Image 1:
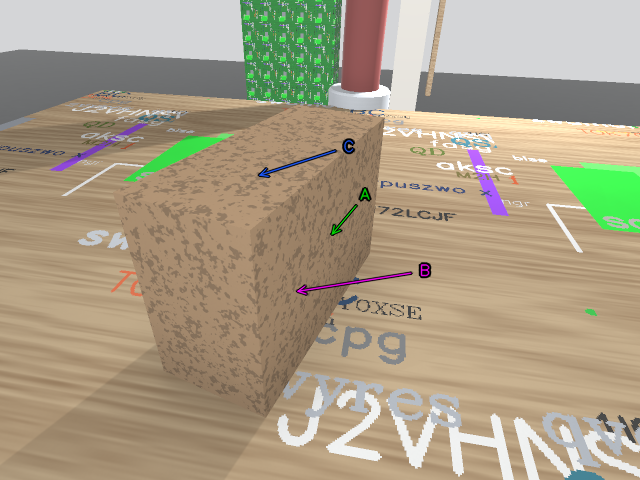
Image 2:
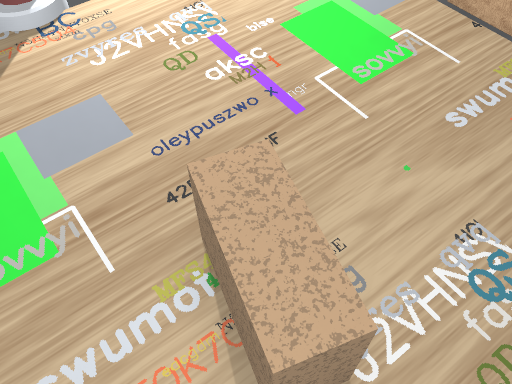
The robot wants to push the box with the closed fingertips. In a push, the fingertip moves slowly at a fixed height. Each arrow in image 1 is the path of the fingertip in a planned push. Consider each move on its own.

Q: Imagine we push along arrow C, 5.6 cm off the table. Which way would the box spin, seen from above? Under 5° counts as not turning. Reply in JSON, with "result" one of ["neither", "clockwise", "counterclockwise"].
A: {"result": "counterclockwise"}

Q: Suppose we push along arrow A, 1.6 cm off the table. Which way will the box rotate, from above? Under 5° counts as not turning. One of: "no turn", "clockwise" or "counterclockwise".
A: no turn

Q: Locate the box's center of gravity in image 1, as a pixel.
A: (284, 233)
